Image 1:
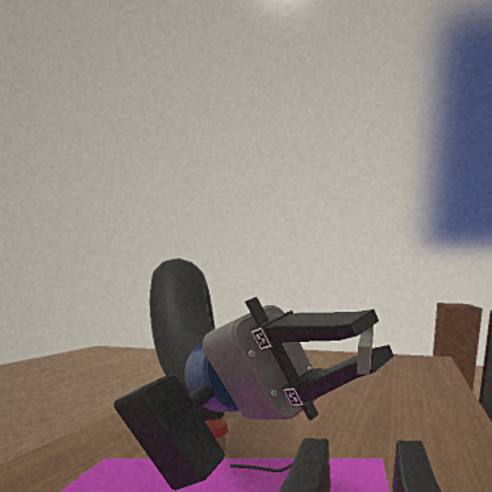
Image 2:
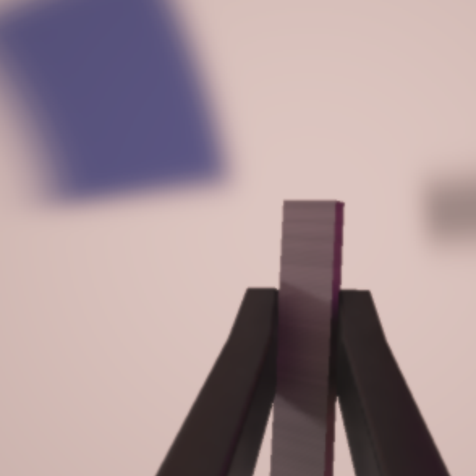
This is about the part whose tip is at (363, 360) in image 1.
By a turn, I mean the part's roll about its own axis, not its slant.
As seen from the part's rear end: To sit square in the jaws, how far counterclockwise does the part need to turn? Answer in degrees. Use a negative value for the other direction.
-25
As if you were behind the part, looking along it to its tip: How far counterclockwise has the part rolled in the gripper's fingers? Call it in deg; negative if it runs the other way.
+25
